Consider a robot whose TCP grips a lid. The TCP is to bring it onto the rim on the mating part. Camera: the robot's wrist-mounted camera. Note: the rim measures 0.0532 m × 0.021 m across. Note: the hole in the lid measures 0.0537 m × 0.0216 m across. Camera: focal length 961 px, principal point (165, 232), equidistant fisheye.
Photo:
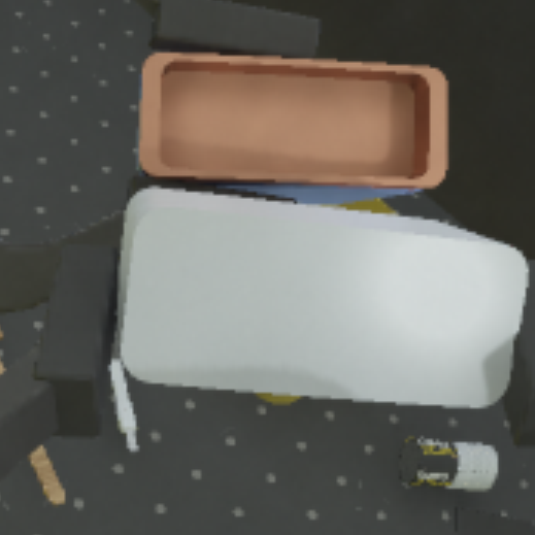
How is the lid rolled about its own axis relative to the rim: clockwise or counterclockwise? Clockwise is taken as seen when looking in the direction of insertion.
clockwise

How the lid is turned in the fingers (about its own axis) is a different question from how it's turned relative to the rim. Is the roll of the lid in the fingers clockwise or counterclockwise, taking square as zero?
clockwise

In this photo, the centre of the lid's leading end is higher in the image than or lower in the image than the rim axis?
lower

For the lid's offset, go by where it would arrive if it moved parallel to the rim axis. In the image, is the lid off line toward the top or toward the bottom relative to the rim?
Toward the bottom

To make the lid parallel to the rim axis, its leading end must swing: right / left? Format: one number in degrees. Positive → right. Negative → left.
4

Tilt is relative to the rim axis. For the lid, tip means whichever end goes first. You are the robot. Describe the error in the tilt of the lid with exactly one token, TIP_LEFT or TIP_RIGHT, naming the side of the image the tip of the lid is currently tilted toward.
TIP_LEFT

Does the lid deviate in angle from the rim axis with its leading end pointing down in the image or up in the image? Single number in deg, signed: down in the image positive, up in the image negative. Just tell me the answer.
-7

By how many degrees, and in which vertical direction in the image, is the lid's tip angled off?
7° up

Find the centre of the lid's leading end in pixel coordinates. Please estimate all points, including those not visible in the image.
(289, 275)

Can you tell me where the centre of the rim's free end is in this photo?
(297, 119)

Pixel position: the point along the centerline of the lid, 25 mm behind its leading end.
(325, 305)

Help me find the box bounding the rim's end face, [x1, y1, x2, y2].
[138, 51, 447, 187]

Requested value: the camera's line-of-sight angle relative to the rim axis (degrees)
11°

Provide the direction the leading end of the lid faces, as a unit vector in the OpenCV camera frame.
[-0.08, -0.13, 0.99]

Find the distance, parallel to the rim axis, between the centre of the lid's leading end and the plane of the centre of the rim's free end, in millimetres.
Can't tell exactly from nearly end-on: probably 0 to 9 mm. A side view would help.

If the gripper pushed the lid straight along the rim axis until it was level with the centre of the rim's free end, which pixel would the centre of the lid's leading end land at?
(285, 273)

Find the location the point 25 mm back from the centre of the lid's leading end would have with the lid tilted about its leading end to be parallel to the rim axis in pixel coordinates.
(314, 283)

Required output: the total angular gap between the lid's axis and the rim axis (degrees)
8°
